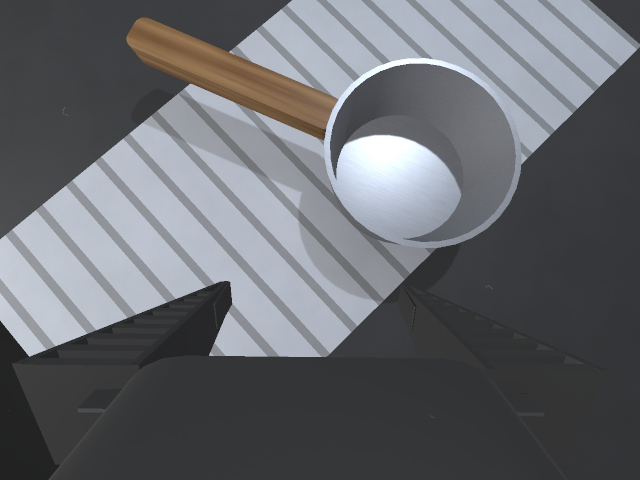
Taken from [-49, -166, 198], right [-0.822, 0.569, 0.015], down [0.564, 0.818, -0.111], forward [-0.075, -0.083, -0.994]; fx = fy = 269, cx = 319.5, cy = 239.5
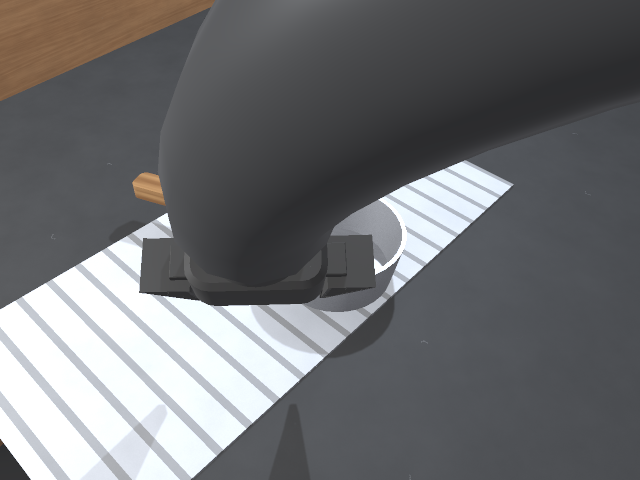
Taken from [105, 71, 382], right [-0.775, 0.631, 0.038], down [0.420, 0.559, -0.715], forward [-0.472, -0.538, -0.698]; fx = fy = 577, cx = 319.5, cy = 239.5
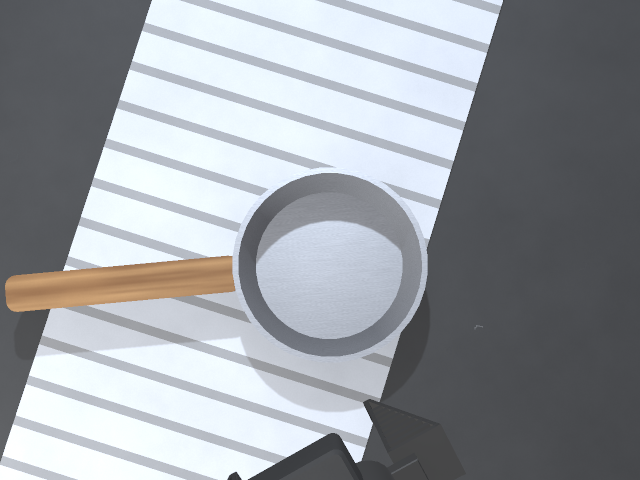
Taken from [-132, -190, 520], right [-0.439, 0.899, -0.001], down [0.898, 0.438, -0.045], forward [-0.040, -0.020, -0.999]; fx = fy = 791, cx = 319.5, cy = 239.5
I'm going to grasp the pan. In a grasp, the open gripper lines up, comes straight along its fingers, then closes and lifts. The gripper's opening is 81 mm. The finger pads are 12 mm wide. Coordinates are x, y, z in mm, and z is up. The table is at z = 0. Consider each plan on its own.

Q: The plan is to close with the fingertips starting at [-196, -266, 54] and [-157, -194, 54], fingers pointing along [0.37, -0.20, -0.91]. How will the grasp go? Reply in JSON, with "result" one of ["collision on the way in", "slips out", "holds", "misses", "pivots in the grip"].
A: {"result": "misses"}

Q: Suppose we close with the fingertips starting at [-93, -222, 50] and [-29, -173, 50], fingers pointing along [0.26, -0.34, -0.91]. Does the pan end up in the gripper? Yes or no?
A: No

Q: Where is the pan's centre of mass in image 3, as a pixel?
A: [309, 266]
